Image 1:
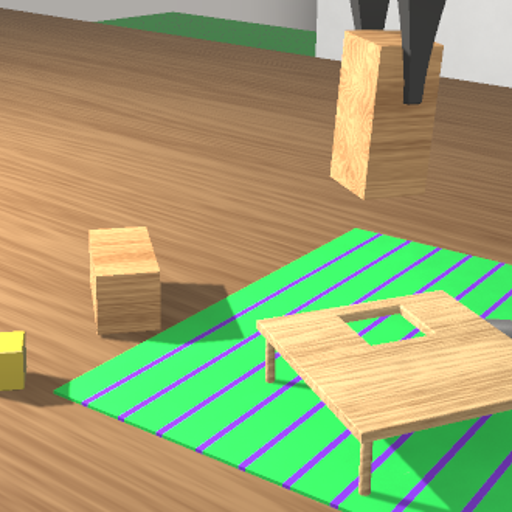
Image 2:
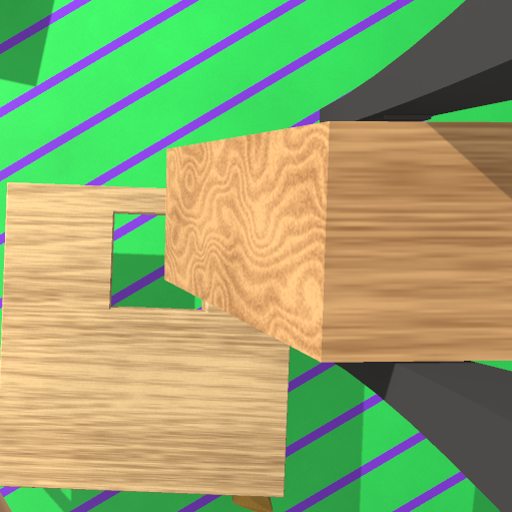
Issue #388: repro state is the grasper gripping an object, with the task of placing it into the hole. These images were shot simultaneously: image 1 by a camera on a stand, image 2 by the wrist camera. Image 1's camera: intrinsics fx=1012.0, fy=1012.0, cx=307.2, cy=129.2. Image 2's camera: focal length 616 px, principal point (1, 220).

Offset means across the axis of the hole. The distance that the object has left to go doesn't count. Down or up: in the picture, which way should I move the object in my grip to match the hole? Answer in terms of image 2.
down
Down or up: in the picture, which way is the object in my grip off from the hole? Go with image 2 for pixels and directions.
up
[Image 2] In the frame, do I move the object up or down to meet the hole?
down
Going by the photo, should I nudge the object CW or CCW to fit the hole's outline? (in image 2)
Nudge it 2.3° CW.
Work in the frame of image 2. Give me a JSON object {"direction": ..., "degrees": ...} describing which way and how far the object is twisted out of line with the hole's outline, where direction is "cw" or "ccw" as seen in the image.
{"direction": "ccw", "degrees": 2.3}
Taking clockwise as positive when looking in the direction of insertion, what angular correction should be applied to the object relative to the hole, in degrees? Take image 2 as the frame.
2.3°
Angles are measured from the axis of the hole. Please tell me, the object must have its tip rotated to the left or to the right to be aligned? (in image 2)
To the right.
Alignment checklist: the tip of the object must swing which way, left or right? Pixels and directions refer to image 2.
right
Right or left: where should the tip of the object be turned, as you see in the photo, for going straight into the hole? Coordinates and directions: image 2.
right
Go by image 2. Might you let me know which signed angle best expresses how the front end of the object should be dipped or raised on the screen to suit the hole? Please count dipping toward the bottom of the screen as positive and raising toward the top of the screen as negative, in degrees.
+3.7°
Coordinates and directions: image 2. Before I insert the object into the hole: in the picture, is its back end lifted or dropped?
Dropped
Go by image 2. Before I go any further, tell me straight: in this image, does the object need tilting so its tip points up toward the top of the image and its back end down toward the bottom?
No
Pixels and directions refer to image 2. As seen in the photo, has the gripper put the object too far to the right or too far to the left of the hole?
It has put it too far to the right.
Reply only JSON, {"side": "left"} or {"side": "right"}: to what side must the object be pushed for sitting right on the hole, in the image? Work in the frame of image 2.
{"side": "left"}
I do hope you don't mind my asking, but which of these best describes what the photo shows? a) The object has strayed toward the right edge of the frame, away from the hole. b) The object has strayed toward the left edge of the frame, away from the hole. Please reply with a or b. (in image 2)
a
